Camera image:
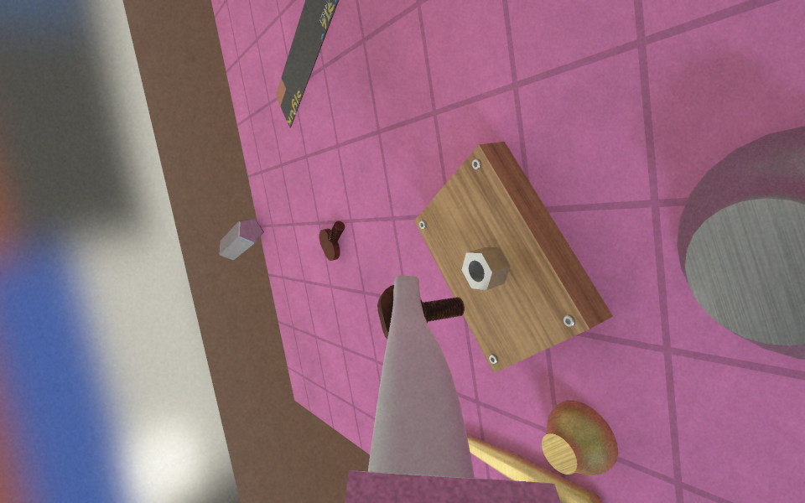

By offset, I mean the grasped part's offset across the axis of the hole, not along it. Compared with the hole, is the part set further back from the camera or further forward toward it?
Further back

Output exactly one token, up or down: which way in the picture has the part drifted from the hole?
down

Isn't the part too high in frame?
No

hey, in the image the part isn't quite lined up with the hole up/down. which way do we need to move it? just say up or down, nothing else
up

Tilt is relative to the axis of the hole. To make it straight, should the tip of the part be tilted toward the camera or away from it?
The tip should be tilted 9.7° away from the camera.

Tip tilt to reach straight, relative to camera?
9.7° away from the camera.

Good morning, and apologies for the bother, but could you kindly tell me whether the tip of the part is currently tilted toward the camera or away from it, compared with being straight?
Toward

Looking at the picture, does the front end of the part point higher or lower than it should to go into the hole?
lower

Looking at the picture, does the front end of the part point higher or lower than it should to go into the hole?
lower

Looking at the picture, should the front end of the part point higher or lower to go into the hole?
higher
